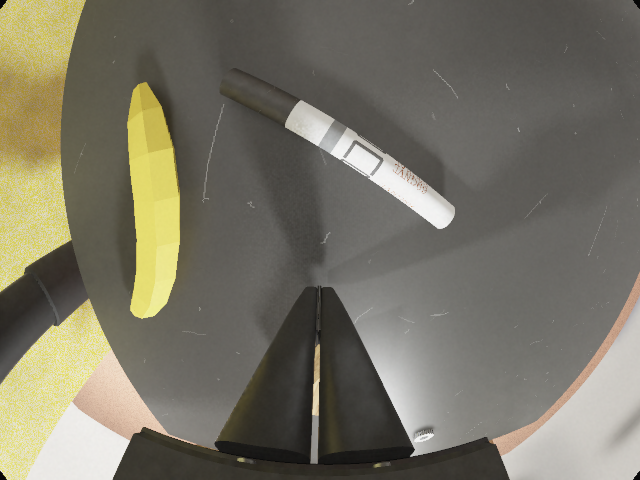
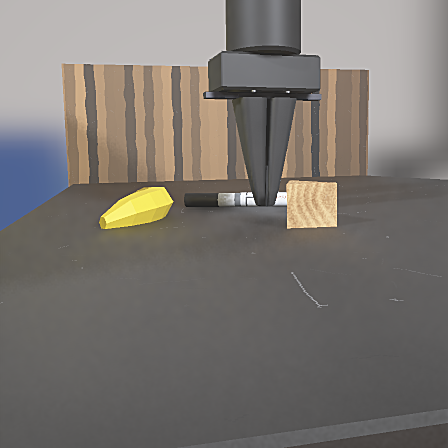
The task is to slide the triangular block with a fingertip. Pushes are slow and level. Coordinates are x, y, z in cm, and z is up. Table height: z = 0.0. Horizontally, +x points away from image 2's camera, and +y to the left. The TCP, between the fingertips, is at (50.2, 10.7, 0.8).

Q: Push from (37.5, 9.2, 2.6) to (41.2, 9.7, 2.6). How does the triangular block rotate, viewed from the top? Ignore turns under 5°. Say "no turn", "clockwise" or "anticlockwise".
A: clockwise
